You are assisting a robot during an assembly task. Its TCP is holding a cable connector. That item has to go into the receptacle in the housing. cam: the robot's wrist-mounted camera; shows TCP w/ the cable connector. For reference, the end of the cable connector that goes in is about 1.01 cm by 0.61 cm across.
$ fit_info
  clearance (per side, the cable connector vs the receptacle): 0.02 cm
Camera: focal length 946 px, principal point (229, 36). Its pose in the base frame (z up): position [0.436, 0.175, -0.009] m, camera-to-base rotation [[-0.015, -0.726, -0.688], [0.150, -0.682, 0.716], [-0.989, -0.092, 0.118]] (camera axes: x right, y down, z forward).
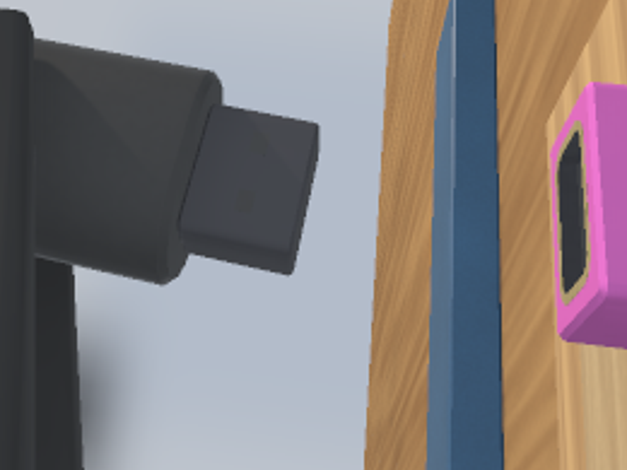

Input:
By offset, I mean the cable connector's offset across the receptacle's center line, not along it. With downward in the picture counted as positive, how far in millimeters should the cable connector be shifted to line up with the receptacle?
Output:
-1 mm
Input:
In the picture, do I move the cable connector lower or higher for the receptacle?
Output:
Move it higher in the picture.
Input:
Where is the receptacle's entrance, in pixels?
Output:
(571, 211)
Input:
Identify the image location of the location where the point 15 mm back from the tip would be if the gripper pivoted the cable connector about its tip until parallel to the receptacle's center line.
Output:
(101, 176)
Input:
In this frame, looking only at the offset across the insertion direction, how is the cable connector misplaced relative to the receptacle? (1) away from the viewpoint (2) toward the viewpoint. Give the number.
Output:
2
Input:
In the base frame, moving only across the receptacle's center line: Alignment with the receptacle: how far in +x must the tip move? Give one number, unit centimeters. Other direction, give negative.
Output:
0.0
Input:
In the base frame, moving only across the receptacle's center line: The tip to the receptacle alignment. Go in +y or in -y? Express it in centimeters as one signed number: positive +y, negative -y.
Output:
0.2
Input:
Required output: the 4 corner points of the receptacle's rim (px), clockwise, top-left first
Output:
(579, 123), (588, 268), (563, 299), (557, 163)
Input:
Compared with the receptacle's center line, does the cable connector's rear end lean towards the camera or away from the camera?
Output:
Away
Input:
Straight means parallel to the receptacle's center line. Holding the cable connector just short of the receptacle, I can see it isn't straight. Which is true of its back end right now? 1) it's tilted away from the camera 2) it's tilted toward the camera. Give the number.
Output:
1
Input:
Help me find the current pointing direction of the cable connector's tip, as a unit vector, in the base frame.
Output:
[-0.02, -0.10, -0.99]
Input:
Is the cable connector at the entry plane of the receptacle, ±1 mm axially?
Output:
No
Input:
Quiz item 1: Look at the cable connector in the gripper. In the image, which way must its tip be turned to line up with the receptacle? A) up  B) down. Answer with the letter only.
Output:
A
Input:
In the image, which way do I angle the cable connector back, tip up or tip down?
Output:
Tip up
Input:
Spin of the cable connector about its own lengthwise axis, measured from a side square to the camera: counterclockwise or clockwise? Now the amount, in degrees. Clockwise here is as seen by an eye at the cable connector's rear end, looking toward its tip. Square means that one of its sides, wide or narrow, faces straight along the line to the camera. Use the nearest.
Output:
Counterclockwise, 21.5 degrees
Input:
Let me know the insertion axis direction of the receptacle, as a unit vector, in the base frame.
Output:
[0.00, 0.00, -1.00]
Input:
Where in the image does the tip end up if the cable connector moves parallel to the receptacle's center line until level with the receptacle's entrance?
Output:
(574, 229)
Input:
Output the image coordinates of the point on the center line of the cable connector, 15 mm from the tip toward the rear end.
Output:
(107, 158)
